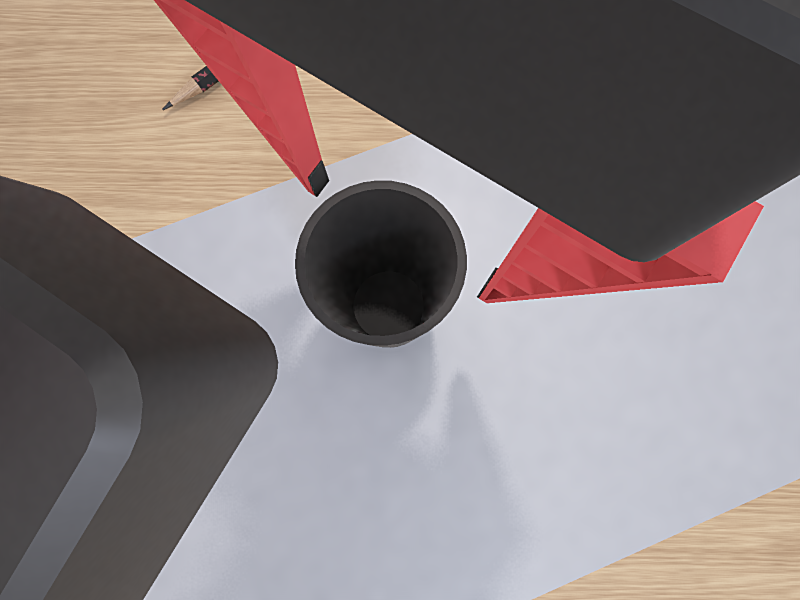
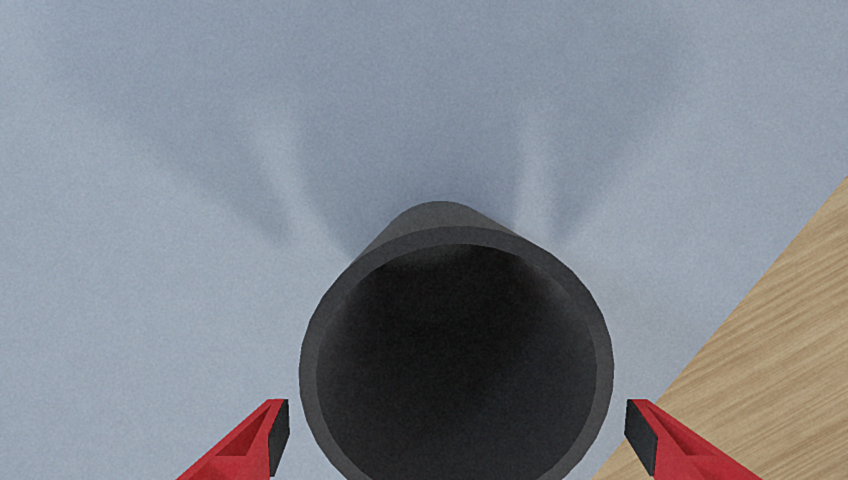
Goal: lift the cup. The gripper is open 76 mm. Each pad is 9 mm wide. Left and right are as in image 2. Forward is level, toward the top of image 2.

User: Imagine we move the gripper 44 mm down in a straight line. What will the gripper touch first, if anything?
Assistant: Nothing
